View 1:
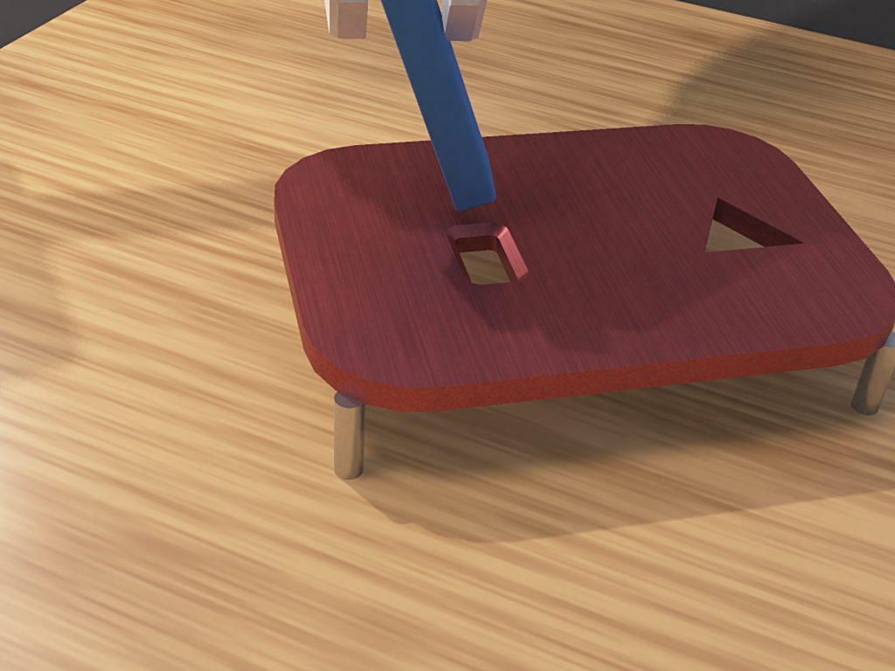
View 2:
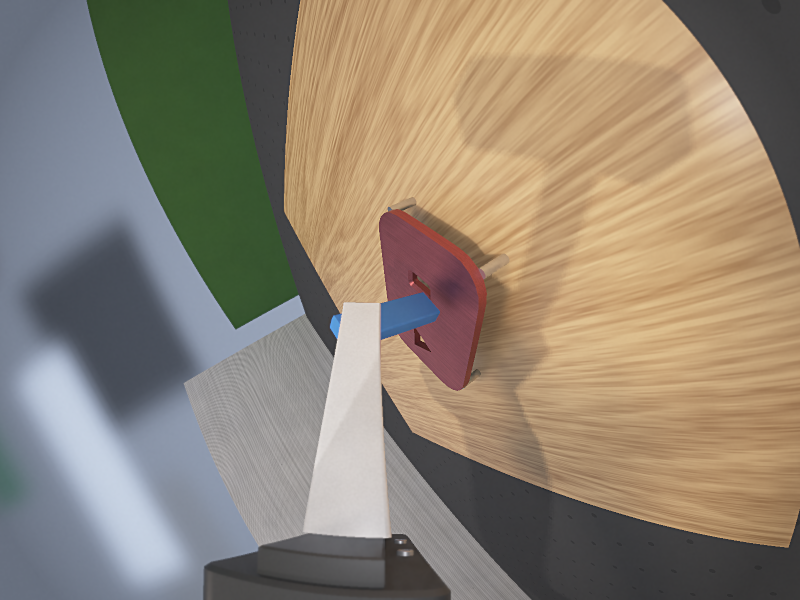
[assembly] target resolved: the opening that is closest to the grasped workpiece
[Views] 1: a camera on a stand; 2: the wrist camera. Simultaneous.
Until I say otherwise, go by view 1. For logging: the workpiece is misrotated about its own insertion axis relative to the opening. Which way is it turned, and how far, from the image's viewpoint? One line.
clockwise 9 degrees
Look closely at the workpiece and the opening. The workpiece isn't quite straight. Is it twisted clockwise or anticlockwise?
clockwise
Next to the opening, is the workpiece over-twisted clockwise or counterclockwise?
clockwise
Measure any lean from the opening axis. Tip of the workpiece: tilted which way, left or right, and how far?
19° to the right
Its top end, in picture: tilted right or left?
left
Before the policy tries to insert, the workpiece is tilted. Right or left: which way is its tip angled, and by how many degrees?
Right, 19 degrees
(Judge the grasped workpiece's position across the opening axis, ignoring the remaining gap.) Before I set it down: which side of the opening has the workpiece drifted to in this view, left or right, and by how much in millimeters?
Left, 3.4 millimeters
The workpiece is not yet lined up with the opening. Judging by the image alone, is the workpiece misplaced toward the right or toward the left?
Toward the left
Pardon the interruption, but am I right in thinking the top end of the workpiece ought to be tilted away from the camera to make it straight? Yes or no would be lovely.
Yes
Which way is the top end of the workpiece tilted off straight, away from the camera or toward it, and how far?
Toward the camera, 6 degrees
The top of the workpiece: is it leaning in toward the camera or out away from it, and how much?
In toward the camera, 6 degrees
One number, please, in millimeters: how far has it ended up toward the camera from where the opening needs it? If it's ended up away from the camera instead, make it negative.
-14.2 mm
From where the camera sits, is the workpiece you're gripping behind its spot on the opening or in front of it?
Behind
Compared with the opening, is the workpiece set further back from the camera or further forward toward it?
Further back
